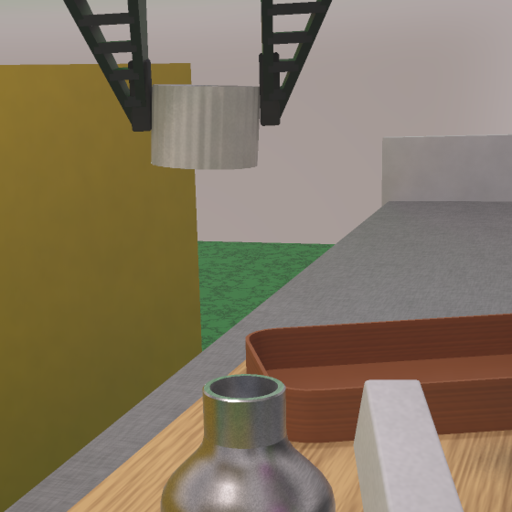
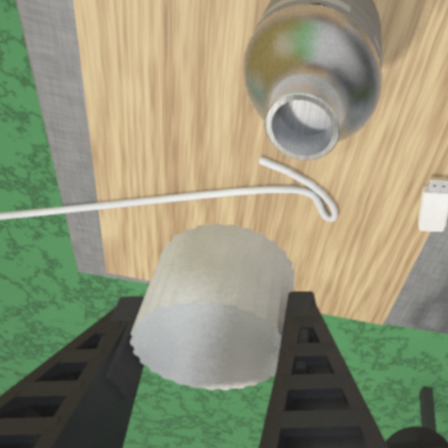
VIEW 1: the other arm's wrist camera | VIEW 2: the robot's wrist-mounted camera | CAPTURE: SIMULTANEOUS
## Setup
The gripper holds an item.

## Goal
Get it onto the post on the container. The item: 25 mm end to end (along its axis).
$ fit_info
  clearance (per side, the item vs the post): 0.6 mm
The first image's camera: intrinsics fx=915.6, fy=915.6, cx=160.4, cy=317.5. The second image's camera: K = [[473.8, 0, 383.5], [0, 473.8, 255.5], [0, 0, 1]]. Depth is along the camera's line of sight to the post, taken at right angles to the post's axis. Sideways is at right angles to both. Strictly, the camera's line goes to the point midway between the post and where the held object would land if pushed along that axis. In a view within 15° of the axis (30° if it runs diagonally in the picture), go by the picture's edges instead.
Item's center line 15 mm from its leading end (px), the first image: (205, 117)
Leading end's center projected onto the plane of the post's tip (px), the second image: (274, 130)
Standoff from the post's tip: 77 mm
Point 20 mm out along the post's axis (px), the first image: (242, 331)
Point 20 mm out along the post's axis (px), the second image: (295, 157)
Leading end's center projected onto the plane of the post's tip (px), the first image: (212, 387)
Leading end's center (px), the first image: (204, 164)

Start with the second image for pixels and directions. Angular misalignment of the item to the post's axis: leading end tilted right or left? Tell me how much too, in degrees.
4 deg left
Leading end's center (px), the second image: (229, 273)
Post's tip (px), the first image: (243, 386)
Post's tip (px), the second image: (302, 129)

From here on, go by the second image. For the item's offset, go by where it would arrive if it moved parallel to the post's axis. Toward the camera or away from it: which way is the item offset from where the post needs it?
Away

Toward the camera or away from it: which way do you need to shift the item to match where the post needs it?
Toward
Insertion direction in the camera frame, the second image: [-0.01, -0.69, 0.72]
